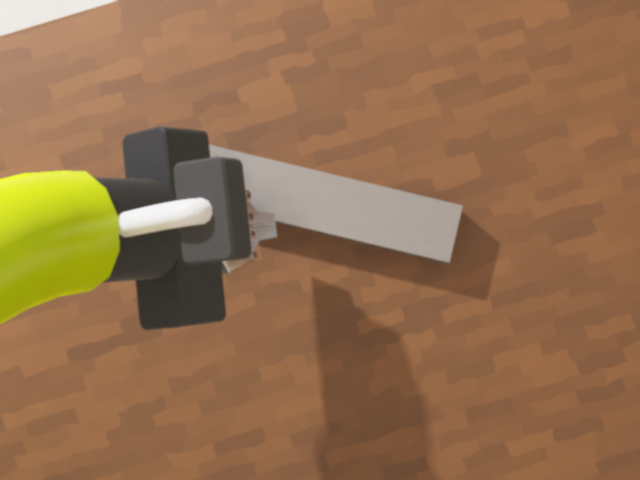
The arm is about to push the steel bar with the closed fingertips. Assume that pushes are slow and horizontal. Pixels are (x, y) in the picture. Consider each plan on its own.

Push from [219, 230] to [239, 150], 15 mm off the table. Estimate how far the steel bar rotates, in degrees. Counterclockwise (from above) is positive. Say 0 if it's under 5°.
-26

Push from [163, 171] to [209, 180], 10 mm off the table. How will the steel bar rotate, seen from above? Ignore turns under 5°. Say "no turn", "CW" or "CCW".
no turn

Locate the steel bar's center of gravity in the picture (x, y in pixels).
[322, 203]
